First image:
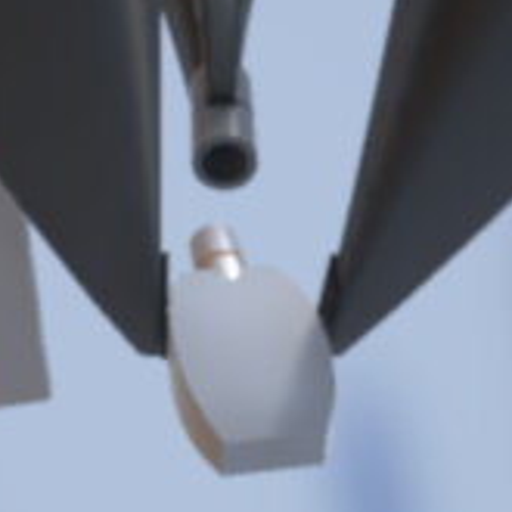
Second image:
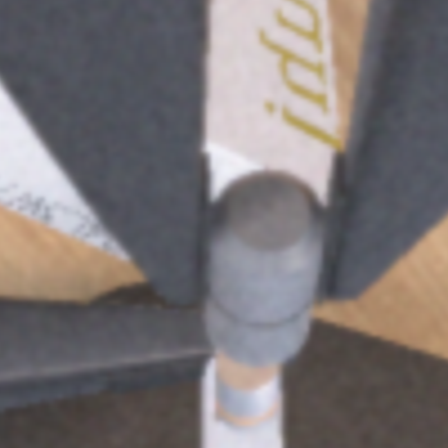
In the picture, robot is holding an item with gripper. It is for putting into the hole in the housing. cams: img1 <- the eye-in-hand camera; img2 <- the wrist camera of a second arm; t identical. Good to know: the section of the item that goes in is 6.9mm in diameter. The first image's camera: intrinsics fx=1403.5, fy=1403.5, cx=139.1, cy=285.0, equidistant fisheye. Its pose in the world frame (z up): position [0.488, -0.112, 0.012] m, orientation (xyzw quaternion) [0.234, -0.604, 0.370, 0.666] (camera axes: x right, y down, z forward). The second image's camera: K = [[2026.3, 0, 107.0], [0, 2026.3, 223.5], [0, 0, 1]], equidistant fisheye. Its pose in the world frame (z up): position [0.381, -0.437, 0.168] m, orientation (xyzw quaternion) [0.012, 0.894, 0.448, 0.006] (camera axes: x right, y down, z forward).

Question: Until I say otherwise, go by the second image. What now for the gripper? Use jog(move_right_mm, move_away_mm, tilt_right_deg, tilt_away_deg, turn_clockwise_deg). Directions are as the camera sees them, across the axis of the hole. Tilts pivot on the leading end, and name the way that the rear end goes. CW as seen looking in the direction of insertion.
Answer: jog(0.4, -2.2, -2, 9, 0)
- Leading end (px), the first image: (212, 242)
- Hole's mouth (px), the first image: (224, 163)
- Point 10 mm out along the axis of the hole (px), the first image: (227, 202)
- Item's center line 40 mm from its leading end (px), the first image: (274, 452)
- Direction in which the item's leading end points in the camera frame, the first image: [-0.14, -0.63, 0.76]
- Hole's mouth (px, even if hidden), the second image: (257, 317)
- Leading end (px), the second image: (247, 363)
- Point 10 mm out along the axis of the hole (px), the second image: (252, 353)
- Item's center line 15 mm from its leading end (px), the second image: (244, 429)
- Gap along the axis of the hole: 19 mm
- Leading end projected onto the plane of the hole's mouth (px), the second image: (255, 295)
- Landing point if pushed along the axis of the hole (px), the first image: (209, 162)
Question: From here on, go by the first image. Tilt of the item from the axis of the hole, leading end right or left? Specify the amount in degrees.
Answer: Left, 9°
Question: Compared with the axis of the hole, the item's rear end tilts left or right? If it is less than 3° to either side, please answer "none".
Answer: Right
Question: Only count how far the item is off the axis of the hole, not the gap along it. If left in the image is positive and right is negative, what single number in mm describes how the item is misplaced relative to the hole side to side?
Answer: +2 mm
